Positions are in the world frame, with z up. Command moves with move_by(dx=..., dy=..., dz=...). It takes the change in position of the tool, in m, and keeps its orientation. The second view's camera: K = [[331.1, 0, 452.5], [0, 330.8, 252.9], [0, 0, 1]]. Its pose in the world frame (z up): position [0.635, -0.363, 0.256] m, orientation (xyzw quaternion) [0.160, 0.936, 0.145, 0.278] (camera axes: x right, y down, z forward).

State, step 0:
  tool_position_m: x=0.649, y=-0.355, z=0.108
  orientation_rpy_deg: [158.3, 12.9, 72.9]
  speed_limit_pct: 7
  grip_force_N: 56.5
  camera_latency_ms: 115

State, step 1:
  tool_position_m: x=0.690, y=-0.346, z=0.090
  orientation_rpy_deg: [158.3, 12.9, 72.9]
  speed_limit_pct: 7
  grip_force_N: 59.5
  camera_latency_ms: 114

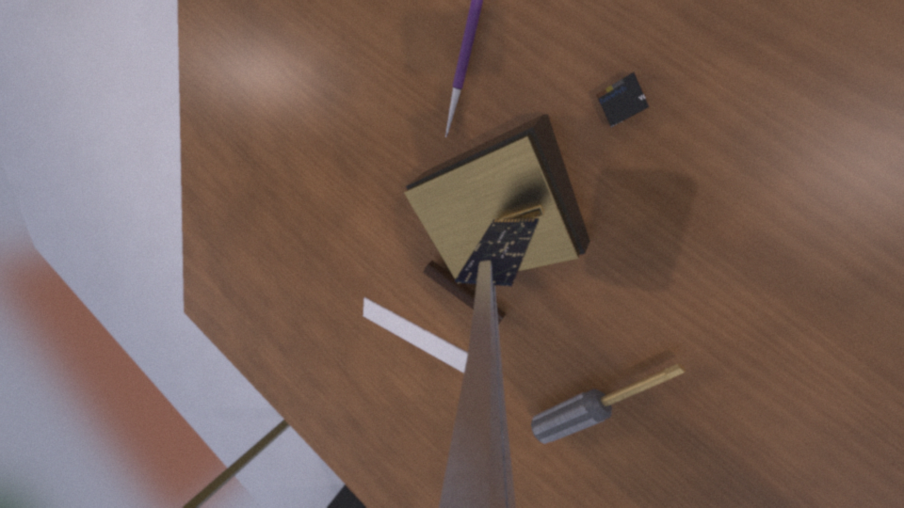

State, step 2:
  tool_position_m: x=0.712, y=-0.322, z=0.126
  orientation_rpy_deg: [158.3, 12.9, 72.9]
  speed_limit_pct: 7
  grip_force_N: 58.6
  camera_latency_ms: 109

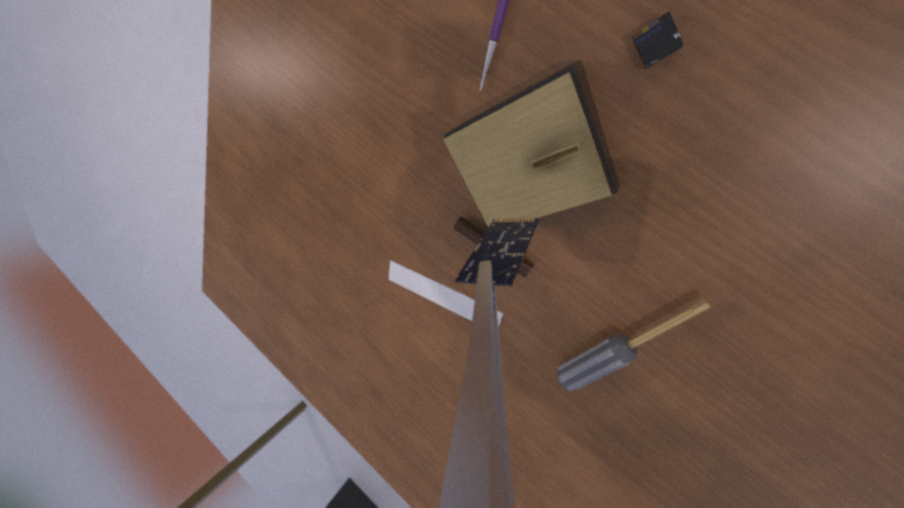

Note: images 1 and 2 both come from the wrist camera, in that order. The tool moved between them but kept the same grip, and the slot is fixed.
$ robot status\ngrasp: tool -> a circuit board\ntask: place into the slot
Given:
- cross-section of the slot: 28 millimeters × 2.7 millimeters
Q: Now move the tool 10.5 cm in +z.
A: move_by(dx=0.000, dy=0.000, dz=0.105)
